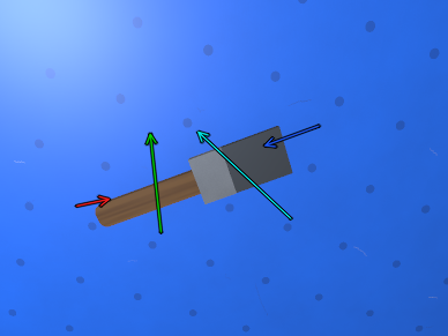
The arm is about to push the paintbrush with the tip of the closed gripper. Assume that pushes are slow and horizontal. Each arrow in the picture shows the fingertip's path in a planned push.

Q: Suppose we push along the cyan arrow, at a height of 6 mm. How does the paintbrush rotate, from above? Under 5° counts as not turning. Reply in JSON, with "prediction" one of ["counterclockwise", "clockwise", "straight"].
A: {"prediction": "counterclockwise"}
